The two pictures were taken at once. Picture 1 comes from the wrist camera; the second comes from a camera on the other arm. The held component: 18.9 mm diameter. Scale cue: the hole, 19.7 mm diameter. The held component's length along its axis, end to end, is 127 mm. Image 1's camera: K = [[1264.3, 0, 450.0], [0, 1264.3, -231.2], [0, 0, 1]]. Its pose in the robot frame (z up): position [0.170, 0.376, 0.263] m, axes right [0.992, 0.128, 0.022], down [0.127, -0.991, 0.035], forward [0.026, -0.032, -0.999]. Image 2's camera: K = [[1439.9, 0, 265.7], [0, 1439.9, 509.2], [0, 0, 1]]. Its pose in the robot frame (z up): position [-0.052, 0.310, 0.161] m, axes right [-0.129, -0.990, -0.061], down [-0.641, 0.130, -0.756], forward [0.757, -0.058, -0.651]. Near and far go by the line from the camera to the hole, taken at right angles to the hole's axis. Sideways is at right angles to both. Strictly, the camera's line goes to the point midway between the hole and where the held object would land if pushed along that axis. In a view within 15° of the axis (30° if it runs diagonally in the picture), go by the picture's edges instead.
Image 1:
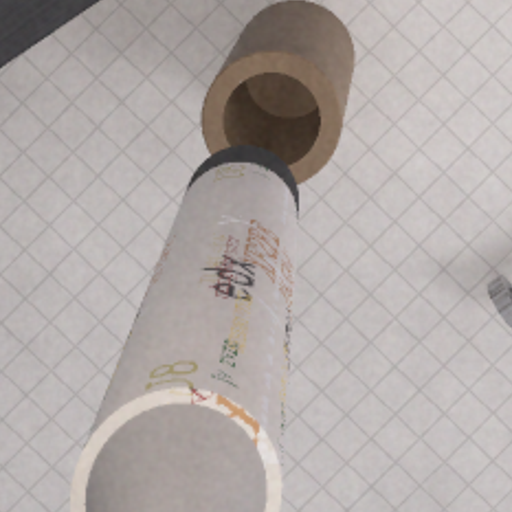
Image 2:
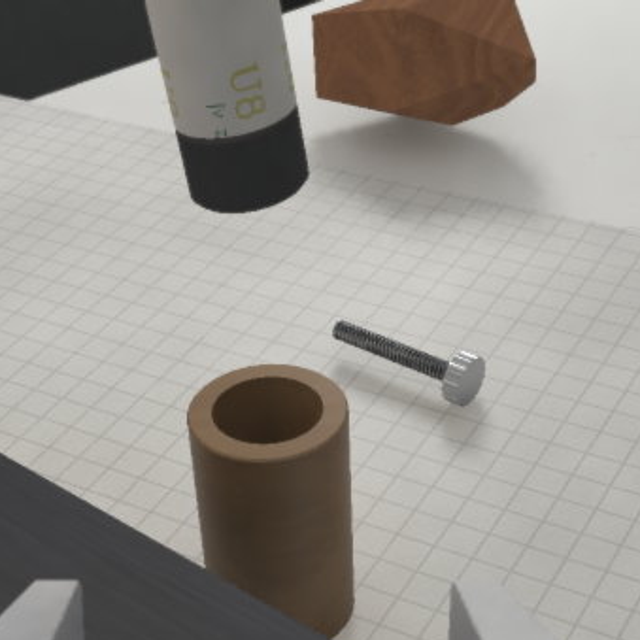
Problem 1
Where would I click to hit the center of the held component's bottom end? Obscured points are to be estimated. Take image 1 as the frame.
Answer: [242, 201]
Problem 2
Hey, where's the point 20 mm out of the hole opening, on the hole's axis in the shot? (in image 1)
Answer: [258, 154]
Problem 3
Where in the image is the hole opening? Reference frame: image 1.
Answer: [271, 120]
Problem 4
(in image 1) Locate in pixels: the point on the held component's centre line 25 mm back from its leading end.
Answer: [232, 247]
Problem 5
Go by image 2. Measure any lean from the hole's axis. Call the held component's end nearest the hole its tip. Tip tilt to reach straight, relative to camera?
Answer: 3.3° away from the camera.
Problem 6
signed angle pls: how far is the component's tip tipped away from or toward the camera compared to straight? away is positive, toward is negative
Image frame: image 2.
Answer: -3.3°
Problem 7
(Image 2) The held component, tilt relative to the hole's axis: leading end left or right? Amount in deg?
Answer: 6.7 degrees right
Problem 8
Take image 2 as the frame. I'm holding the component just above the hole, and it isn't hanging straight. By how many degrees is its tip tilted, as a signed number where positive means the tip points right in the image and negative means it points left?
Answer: 6.7°
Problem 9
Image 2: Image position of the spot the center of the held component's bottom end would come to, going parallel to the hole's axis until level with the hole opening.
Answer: [267, 408]
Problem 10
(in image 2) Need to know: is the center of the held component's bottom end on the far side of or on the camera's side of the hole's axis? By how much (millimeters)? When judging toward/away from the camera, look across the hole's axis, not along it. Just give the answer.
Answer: 0 mm
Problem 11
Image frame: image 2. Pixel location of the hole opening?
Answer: [267, 409]
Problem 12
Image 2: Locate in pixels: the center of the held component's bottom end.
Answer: [250, 187]
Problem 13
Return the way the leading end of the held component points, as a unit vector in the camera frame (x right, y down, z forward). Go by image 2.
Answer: [0.18, 0.78, 0.60]
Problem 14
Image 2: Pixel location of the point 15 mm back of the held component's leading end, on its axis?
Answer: [231, 96]
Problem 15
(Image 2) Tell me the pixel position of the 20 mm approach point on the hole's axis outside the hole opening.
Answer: [260, 312]
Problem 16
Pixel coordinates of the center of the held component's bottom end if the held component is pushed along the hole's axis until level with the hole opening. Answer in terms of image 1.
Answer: [273, 120]
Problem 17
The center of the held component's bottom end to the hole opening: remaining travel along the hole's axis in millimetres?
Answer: 43 mm
